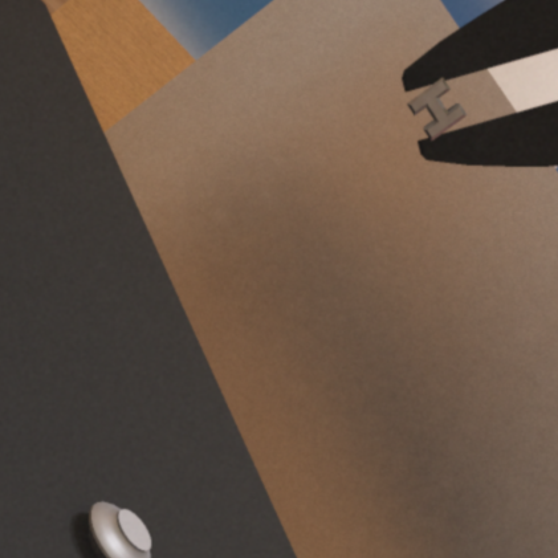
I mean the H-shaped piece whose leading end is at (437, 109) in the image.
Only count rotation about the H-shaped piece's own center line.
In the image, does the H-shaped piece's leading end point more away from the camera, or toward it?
toward
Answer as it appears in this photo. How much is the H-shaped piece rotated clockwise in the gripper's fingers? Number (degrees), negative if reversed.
-20
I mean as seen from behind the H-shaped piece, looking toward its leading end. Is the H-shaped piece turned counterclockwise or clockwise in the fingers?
clockwise
